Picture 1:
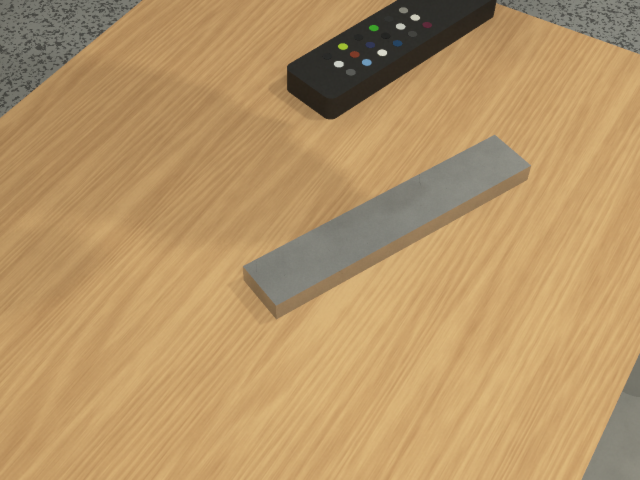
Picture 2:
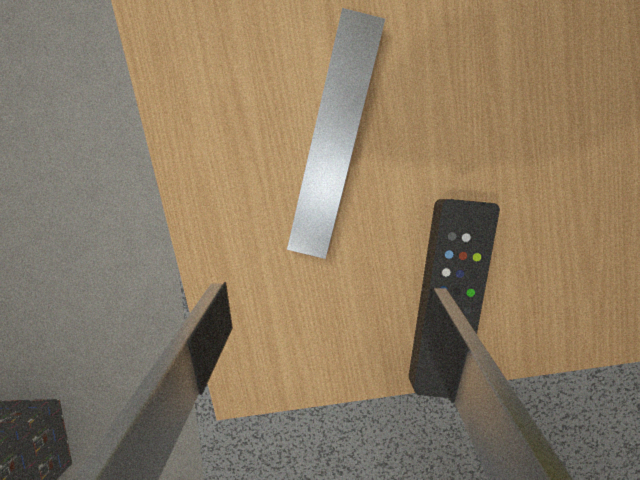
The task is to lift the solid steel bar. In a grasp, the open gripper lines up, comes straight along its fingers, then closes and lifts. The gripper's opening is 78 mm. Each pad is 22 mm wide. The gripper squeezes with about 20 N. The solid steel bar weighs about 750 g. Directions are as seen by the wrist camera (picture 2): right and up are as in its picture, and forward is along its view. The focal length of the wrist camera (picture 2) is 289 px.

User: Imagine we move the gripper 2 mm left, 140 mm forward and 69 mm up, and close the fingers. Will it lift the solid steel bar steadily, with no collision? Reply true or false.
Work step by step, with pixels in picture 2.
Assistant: Open fingertips: (277, 191) and (365, 192)
Their height above the table: 10 mm
Way in: clear.
The fingers overlap it by 7 mm from their tips.
Width at the pads: 40 mm
Once gripped, the pads press on it about 10° from head-on.
Weight: about 750 g
Center of mass: (333, 142)
That's more twist than the pads can resist.
Answer: false

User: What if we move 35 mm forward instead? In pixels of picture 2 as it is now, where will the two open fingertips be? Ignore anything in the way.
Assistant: (250, 290) and (400, 294)
